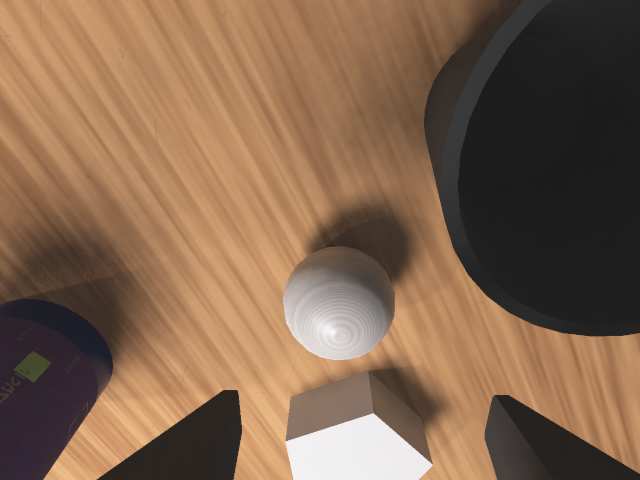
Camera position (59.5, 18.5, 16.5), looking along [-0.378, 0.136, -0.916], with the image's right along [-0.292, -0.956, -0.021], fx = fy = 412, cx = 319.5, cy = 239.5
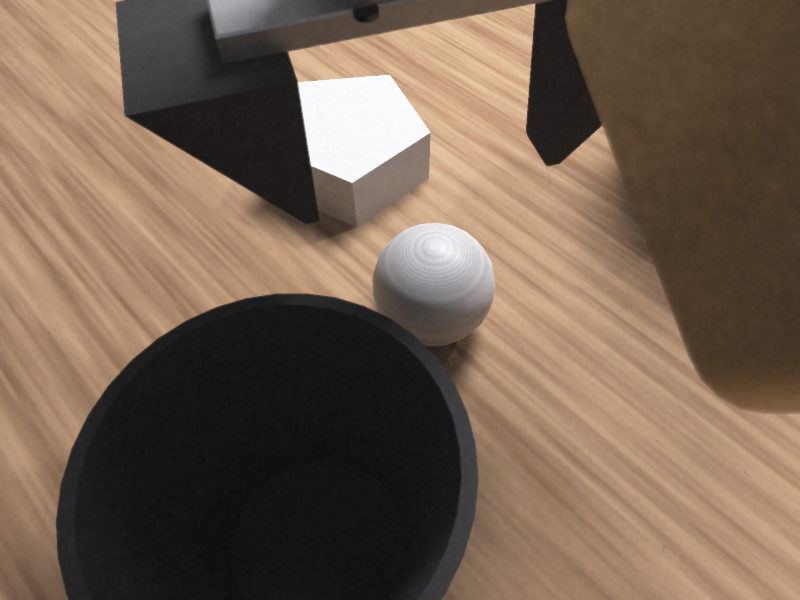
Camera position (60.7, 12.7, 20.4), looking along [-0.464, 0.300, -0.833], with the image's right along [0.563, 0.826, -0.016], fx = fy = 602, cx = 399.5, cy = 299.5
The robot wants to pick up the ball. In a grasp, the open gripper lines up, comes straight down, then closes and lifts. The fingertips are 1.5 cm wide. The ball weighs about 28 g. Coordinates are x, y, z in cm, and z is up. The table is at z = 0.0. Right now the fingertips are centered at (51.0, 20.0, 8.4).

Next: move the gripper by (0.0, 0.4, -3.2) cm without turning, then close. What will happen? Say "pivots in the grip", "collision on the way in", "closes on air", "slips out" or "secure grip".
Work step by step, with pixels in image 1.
Open fingertips: (248, 339) and (442, 342)
Their height above the table: 5.2 cm
Way in: clear.
Between the pads: nothing. They close 0.7 cm short of it.
Answer: closes on air
